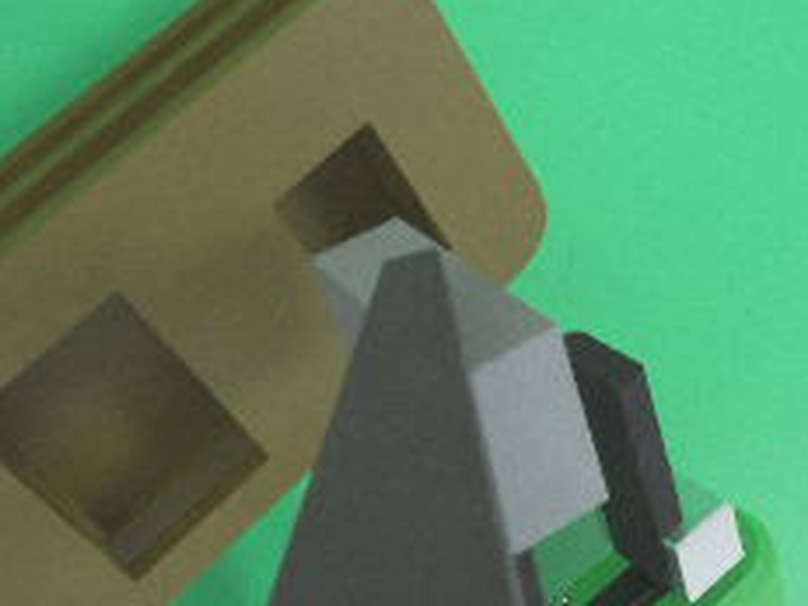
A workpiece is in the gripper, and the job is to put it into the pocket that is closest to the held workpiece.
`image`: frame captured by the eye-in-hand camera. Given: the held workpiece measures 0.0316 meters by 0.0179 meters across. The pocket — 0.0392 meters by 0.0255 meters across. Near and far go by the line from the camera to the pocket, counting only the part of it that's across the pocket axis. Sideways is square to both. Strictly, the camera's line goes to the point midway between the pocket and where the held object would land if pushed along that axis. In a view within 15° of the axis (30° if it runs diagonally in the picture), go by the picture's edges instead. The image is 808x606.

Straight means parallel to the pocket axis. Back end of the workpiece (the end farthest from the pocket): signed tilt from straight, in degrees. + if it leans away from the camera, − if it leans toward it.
-9°

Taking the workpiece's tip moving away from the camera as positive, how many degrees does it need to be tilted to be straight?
-9°

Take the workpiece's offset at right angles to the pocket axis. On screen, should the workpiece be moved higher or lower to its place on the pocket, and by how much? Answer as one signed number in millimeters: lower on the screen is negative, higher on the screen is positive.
+11.0 mm

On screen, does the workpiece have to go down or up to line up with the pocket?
Up

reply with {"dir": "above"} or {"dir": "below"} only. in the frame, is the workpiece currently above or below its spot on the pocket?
{"dir": "below"}

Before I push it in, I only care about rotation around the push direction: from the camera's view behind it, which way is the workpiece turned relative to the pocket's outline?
Clockwise

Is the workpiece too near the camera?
Yes
